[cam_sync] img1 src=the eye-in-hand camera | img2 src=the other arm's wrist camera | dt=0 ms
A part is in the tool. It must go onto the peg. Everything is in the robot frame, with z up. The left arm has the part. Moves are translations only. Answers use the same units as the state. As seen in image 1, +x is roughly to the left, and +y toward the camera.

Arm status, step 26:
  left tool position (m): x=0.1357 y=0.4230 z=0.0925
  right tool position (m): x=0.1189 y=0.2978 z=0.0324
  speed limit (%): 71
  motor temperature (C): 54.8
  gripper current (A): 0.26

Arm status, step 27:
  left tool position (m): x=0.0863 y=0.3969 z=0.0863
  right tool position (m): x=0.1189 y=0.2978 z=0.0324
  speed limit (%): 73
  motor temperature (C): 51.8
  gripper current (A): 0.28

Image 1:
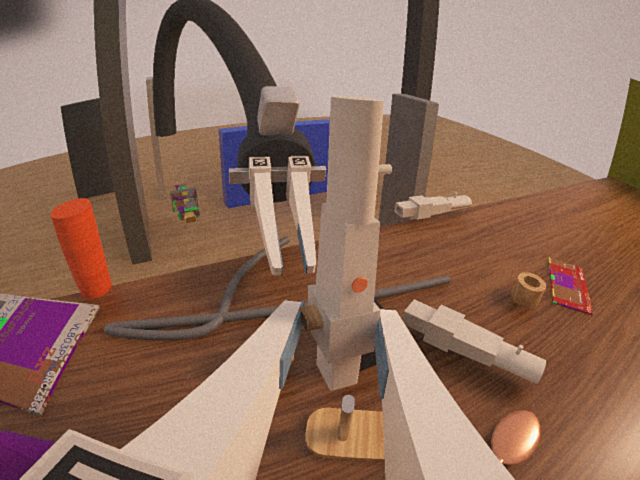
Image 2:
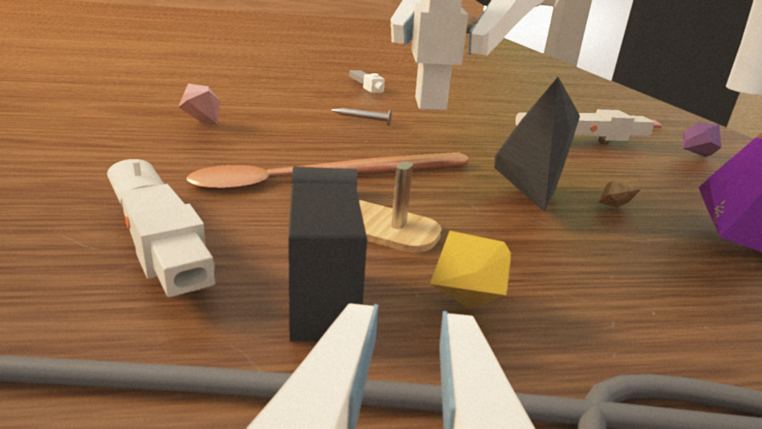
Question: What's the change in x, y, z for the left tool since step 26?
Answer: x=-0.0494 y=-0.0261 z=-0.0062

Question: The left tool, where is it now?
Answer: x=0.0863 y=0.3969 z=0.0863

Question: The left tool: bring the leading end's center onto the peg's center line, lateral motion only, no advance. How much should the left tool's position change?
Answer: x=-0.0071 y=-0.0043 z=0.0000
